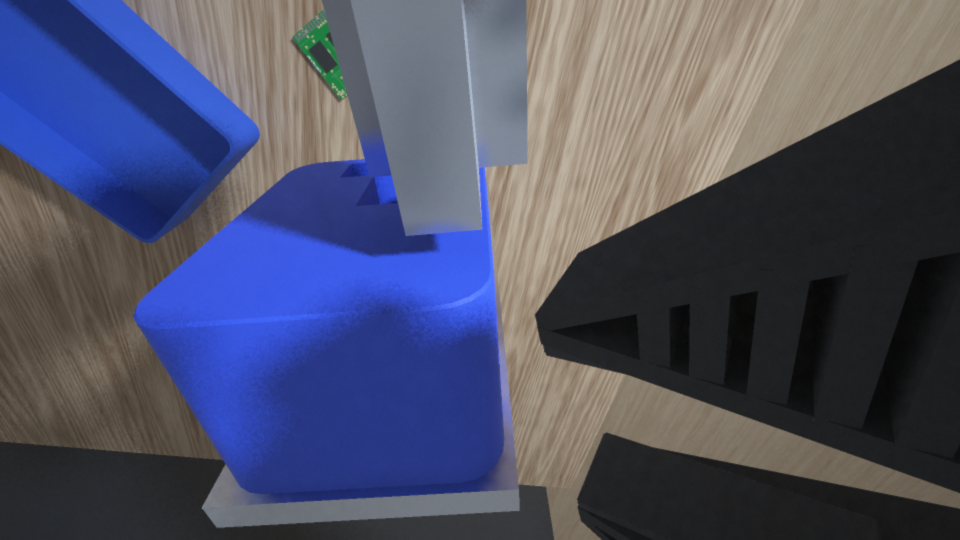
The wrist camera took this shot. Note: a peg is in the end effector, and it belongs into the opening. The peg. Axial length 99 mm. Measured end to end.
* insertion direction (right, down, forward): [0.07, 0.85, 0.52]
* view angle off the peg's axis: 63°

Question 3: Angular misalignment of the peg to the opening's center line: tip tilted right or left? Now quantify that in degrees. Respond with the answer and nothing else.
2° right

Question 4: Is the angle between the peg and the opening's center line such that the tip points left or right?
right
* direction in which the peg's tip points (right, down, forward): [0.08, 0.77, 0.63]
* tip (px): (447, 185)
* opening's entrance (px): (398, 178)
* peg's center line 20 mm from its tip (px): (434, 97)
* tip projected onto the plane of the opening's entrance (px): (452, 228)
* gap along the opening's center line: 11 mm

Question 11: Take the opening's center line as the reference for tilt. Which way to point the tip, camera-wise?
Toward the camera.

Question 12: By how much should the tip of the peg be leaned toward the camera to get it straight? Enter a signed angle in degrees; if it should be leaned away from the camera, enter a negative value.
8°
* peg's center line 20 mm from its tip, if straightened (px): (436, 94)

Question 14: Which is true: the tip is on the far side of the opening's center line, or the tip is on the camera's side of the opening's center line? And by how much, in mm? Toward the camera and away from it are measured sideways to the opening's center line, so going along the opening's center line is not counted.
44 mm to the camera's side

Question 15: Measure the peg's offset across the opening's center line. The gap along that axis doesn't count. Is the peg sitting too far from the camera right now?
No
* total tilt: 8°
